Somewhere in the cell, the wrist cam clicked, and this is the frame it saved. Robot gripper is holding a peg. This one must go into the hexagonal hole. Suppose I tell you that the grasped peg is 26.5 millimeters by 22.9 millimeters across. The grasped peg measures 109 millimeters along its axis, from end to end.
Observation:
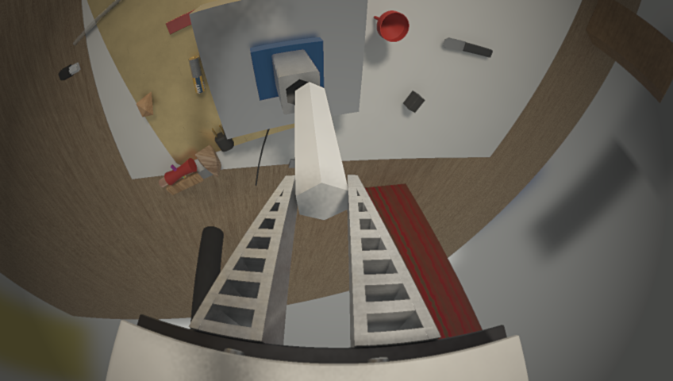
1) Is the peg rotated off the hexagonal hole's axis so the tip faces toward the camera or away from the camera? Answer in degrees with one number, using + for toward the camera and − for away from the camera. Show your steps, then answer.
If it were straight, the peg would be seen about 32° from end-on
It's seen about 25° from end-on
Its tail end leans 32 - 25 = 7° toward the camera, so its tip points away from the camera
Answer: -7
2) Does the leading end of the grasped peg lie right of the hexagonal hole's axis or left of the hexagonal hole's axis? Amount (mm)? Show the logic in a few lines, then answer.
Tip at x=310, y=97, hexagonal hole at x=300, y=93
Gap along the axis ≈ 8.8 mm
Pushed straight in, it lands at x=307, y=92
Its miss has a component of 7.3 px right
Scale that way ≈ 1.22 px/mm
Offset = 7.3 / 1.22 = 6.0 mm
Answer: Right, 6.0 mm
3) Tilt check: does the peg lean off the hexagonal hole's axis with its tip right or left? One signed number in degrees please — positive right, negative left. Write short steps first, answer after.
Tip at x=310, y=97
50 mm back along its center line: x=314, y=130
If it were straight, that would be at x=327, y=134
The difference has a component of 11.1 px left
At about 1.57 px/mm, that's 11.1 / 1.57 = 7.1 mm
Its tail end leans asin(7.1 / 50) = 8° that way, so its tip points right
Answer: 8
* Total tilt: 11°
